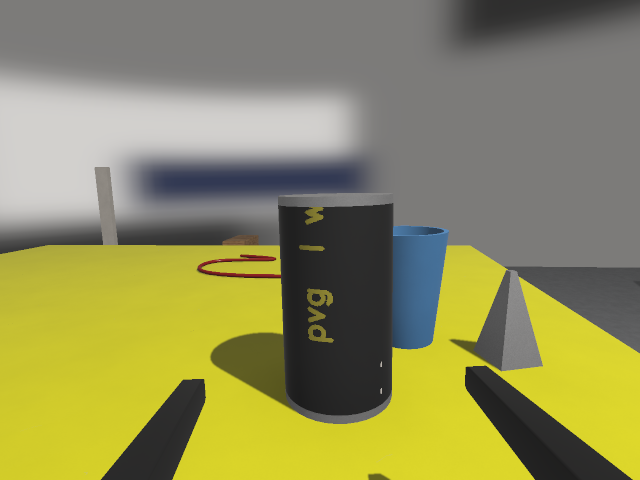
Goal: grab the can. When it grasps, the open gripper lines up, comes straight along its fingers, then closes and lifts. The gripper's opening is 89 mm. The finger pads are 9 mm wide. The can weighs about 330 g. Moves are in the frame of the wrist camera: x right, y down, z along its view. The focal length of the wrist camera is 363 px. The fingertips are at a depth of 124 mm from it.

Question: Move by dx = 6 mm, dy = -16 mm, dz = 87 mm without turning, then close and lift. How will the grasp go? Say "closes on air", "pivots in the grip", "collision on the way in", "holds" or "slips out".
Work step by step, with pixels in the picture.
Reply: Open fingertips: (263, 298) and (416, 292)
Their height above the table: 64 mm
Way in: clear.
The fingers overlap it by 25 mm from their tips.
Width at the pads: 63 mm
Once gripped, the pads press on it about 15° from head-on.
Weight: about 330 g
Center of mass: (336, 296)
The pads can hold that.
Answer: holds
